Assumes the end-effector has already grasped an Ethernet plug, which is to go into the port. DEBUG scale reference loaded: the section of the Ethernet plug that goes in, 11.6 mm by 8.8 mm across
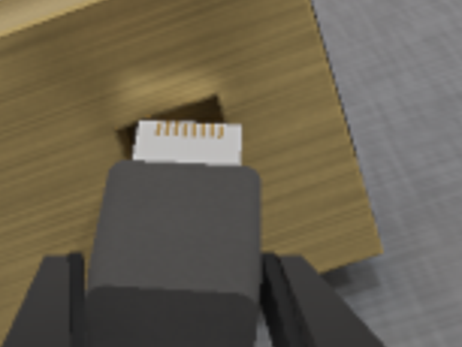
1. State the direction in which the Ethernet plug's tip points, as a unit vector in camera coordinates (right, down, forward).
[0.12, -0.52, 0.84]
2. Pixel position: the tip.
(189, 148)
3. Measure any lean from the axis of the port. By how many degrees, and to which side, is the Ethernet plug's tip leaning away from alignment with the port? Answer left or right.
8 degrees, right
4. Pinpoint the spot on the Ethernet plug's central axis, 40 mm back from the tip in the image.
(169, 337)
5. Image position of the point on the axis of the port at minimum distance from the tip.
(178, 152)
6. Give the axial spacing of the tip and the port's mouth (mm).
4 mm
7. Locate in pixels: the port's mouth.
(175, 140)
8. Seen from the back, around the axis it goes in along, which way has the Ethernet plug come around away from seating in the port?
Clockwise
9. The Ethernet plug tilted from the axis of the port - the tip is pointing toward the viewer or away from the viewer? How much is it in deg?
Toward, 4 deg
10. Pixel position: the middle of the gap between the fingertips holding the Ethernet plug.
(171, 273)
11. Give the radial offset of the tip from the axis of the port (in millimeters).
1 mm
